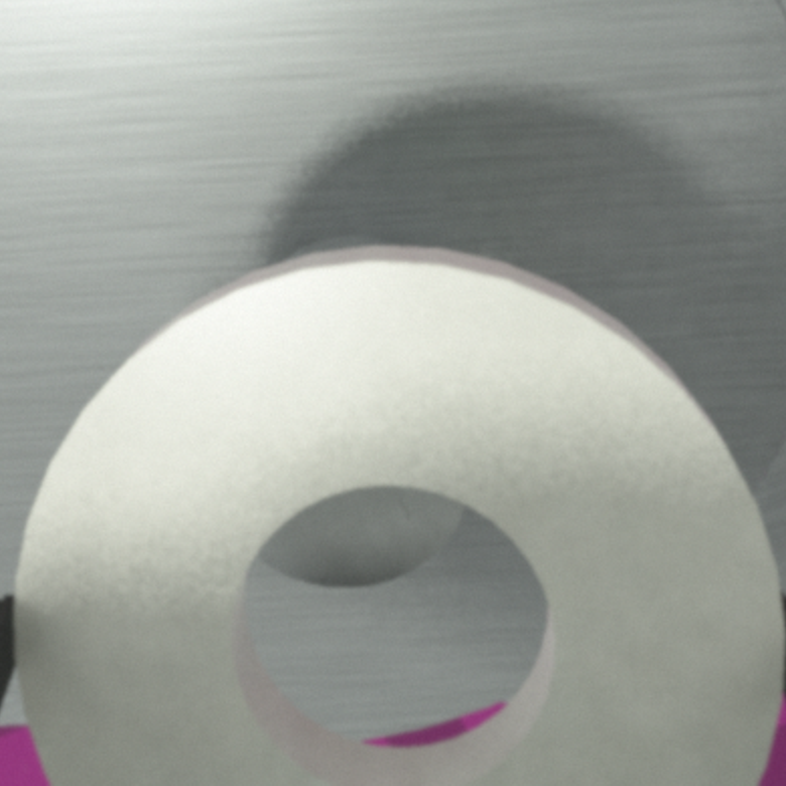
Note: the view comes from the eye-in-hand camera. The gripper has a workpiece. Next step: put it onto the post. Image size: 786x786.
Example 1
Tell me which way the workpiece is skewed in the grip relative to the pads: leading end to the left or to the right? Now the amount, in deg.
3° right
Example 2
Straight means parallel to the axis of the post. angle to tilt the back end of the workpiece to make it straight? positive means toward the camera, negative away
-12°
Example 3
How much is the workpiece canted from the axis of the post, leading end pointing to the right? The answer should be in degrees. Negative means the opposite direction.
3
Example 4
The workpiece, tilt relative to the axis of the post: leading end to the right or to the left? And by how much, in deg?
3° right
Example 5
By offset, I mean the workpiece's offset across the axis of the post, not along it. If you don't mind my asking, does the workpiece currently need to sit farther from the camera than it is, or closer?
farther
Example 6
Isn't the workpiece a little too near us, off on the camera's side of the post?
Yes
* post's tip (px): (343, 483)
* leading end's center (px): (395, 602)
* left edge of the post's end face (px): (218, 480)
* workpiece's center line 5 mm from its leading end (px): (391, 641)
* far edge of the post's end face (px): (341, 587)
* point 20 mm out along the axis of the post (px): (331, 665)
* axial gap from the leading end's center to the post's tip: 14.9 mm
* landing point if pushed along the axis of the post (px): (394, 475)
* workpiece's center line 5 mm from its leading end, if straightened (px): (395, 655)
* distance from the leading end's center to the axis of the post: 4.5 mm
